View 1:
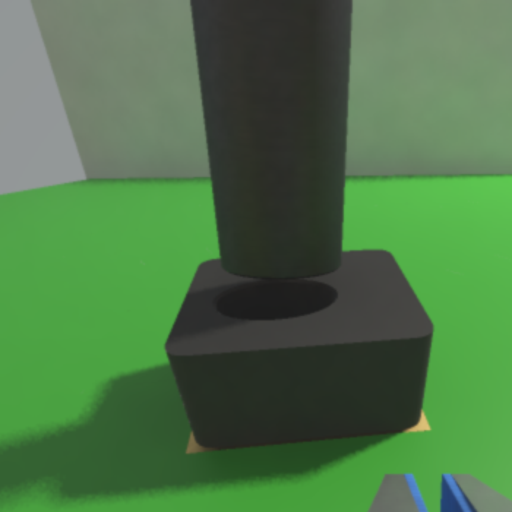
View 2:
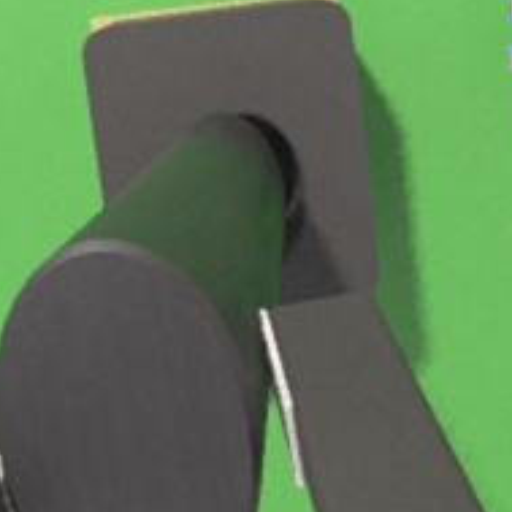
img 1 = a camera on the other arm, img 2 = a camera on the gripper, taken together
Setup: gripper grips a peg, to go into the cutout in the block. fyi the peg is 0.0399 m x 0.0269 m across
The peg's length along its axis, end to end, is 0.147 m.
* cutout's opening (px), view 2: (251, 194)
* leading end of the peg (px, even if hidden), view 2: (229, 192)
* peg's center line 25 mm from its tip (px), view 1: (279, 186)
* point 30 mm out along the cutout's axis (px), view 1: (264, 206)
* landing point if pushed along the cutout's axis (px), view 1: (284, 289)
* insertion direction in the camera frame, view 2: [0.02, -0.11, 0.99]
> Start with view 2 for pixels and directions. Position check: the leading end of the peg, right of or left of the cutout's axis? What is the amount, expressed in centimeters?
0.58 cm left
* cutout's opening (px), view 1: (275, 297)
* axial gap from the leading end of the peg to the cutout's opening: 0.87 cm
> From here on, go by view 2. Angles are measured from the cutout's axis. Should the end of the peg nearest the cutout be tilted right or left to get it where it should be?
left
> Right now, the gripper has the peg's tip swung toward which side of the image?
Right
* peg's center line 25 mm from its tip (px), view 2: (221, 211)
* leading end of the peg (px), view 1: (282, 266)
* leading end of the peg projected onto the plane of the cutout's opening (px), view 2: (229, 185)
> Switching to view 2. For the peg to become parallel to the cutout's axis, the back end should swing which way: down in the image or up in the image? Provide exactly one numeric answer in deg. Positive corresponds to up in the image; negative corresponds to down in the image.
-3
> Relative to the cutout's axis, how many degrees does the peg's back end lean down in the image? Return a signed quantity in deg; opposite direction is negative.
-3
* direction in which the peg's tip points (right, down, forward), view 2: [0.11, -0.06, 0.99]
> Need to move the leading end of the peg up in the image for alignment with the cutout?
no
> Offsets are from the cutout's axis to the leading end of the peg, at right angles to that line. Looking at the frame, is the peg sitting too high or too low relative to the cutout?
Too high
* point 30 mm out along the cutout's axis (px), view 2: (256, 223)
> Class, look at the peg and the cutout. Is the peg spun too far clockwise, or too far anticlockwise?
anticlockwise
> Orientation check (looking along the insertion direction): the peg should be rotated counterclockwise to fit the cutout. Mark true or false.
False
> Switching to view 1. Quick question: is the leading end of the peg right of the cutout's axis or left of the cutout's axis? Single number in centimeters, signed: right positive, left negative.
+0.34
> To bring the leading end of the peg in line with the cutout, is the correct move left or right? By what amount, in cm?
0.34 cm left
